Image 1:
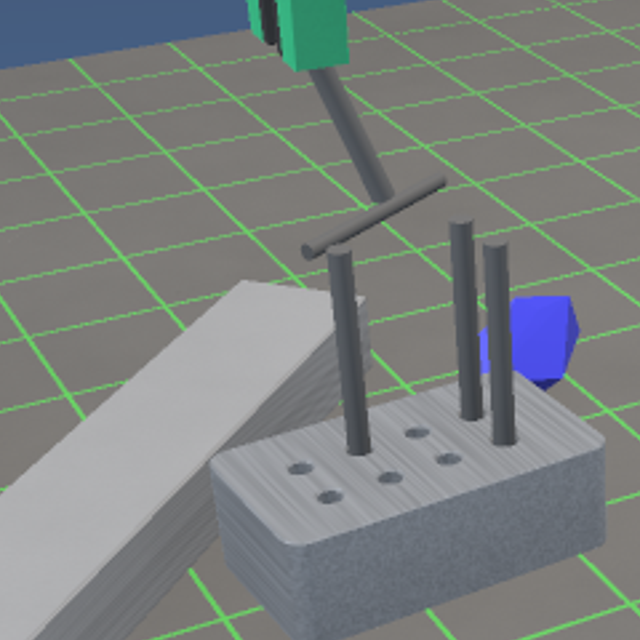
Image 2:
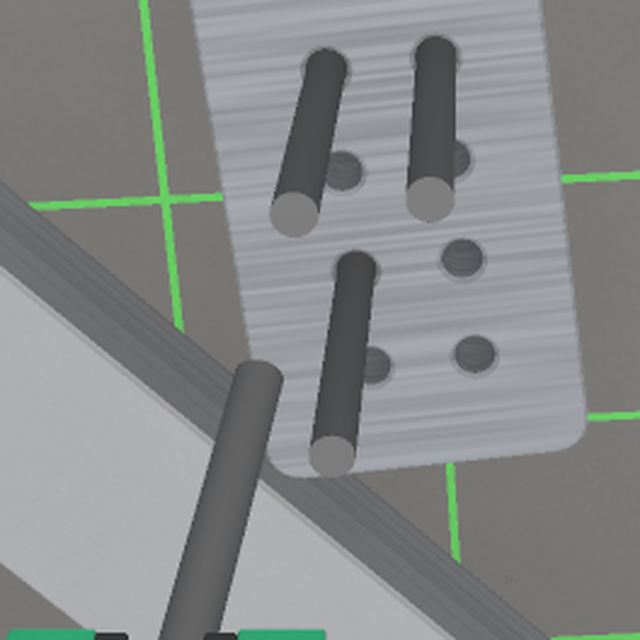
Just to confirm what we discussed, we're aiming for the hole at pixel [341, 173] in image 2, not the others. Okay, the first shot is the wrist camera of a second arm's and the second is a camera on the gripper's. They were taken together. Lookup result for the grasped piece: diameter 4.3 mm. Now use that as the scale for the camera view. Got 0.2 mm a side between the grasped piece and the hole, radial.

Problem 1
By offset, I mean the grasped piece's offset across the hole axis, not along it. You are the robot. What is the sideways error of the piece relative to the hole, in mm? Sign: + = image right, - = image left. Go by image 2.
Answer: -4 mm
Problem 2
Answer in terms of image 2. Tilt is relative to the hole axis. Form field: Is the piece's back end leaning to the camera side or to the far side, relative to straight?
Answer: The back end leans 20° to the far side.
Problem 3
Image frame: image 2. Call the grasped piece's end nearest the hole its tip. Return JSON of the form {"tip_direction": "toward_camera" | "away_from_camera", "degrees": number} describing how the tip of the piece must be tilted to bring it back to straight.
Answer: {"tip_direction": "away_from_camera", "degrees": 20}
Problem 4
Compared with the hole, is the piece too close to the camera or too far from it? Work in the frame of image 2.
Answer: Too far
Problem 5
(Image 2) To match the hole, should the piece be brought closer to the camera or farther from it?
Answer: Closer
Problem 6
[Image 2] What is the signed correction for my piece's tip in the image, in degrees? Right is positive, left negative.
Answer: -3°
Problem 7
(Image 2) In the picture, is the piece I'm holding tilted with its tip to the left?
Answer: No
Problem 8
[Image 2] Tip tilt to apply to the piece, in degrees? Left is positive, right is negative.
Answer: +3°
